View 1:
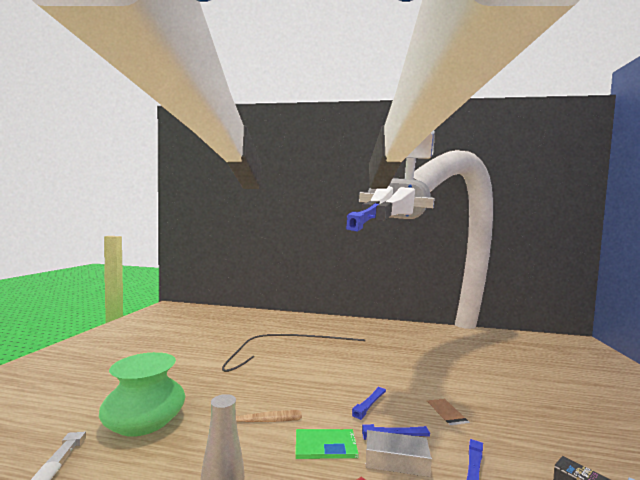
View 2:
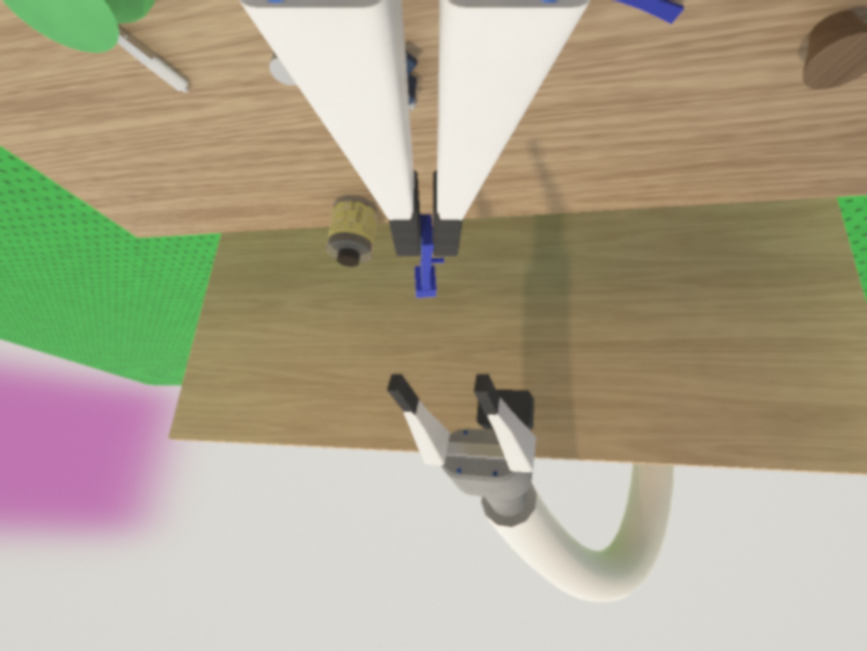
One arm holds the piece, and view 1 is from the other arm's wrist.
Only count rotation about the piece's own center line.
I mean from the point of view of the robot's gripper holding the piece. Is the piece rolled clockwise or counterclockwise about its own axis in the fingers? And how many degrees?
4 deg counterclockwise

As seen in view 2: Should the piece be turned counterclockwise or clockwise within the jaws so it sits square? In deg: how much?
4 deg clockwise
